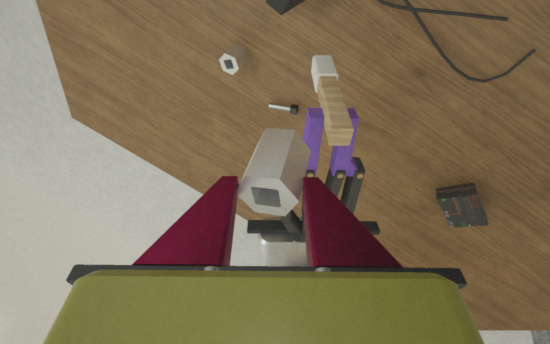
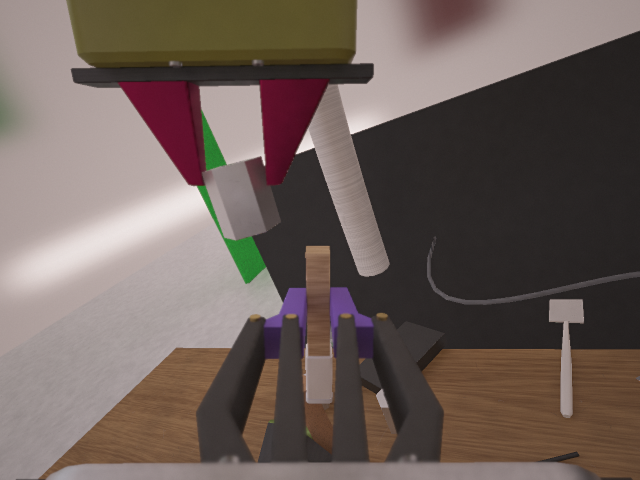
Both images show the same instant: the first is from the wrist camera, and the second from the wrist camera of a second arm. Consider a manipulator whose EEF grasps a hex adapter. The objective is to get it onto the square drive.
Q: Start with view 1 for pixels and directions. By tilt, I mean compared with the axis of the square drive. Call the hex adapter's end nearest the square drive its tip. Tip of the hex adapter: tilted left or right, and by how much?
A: Right by 13°
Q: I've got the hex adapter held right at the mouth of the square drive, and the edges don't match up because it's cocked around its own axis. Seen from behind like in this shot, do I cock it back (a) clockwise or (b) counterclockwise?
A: a
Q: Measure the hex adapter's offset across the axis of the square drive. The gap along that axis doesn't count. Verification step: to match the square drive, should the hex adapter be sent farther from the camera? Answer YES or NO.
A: YES
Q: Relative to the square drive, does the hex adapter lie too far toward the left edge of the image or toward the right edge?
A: It lies too far toward the left edge.
